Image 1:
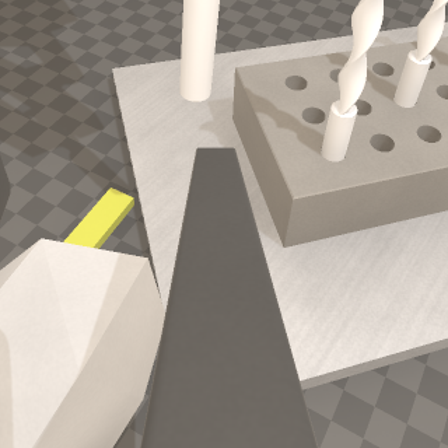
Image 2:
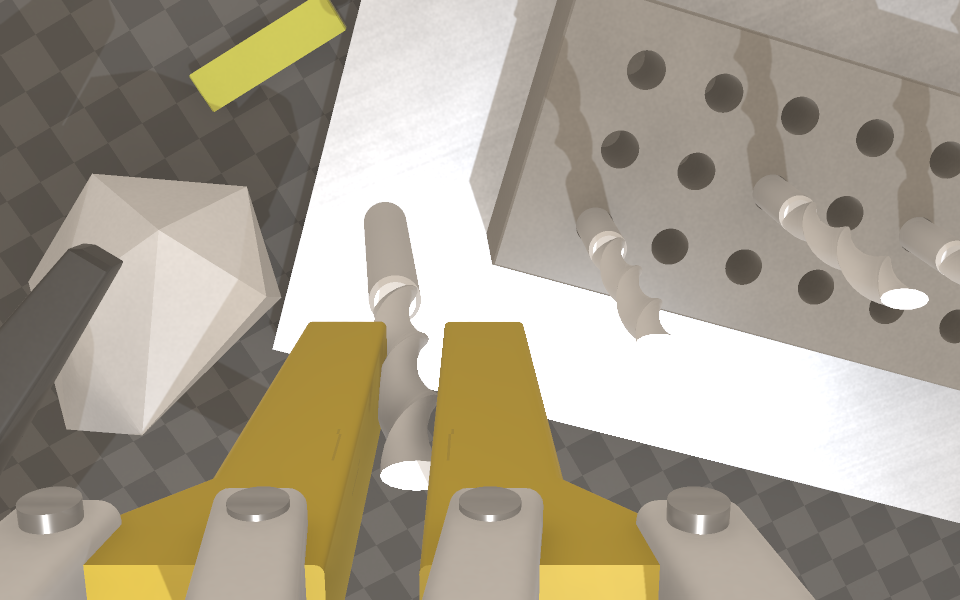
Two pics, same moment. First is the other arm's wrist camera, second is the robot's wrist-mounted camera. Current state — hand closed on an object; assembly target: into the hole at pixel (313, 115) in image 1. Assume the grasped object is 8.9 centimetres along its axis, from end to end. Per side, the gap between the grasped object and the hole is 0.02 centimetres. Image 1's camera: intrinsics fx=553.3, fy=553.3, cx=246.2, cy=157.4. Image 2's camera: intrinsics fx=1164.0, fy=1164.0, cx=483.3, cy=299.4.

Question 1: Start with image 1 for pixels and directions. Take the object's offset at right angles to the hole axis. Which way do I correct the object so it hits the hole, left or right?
right
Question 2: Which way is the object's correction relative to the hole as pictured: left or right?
Right
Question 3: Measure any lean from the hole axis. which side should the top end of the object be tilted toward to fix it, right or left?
left
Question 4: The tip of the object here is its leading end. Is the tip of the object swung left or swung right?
It's swung left.
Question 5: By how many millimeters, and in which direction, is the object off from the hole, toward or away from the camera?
31.5 mm toward the camera
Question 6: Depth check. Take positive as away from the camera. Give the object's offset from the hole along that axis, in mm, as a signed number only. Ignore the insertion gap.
-31.5
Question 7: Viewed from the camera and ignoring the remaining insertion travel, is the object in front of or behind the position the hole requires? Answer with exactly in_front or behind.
in_front
